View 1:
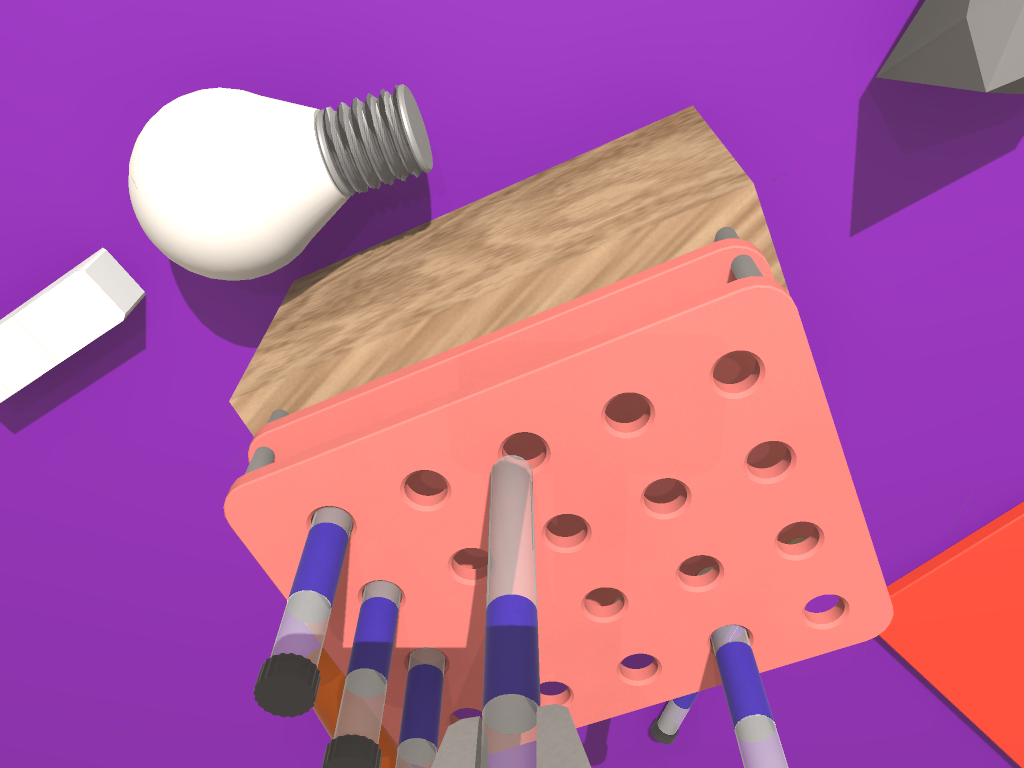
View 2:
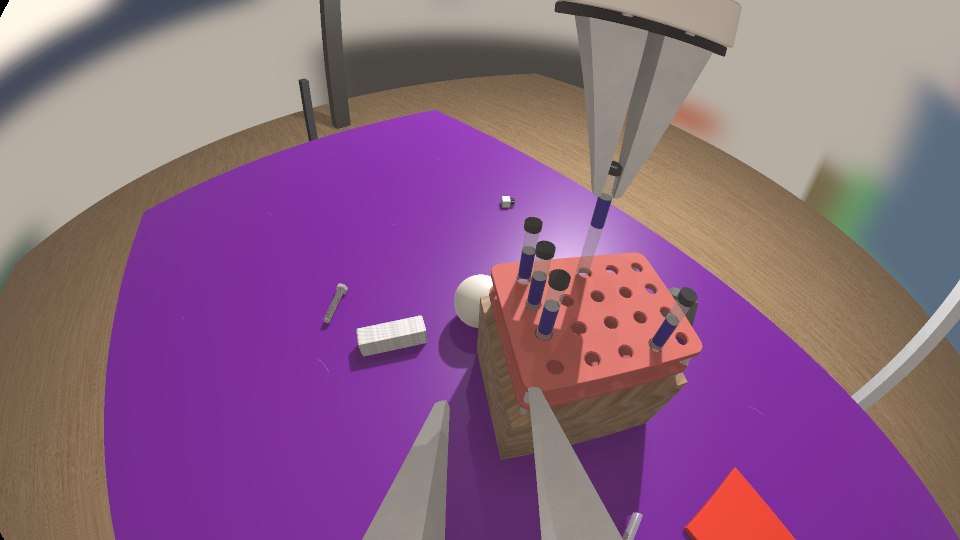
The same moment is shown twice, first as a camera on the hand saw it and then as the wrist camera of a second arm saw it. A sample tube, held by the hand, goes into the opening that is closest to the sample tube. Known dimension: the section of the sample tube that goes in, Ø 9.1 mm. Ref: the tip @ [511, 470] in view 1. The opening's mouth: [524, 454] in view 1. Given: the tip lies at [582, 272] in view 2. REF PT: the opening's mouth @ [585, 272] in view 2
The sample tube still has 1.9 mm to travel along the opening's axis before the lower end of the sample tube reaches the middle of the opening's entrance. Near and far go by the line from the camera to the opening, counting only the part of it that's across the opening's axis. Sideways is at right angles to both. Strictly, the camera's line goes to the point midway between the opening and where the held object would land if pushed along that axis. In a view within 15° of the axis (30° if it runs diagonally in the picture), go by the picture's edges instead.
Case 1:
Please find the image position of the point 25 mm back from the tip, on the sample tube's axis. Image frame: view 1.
[511, 544]
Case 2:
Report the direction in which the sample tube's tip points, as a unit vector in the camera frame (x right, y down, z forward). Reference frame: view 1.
[0.00, -0.49, 0.87]
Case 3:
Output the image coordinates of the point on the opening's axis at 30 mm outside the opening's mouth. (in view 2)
[595, 241]
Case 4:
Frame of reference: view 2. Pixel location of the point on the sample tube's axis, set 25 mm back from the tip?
[590, 246]
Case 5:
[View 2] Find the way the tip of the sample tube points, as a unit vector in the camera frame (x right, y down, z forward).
[-0.06, 0.72, 0.69]
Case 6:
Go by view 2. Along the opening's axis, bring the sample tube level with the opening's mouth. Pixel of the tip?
[581, 274]
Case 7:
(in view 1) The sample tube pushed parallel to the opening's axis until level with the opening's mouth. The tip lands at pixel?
[511, 465]
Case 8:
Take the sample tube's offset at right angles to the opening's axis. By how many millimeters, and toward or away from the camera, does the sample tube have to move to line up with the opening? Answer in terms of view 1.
3.0 mm toward the camera.
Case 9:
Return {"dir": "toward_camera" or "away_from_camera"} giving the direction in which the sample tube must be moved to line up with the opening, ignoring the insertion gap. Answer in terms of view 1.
{"dir": "toward_camera"}
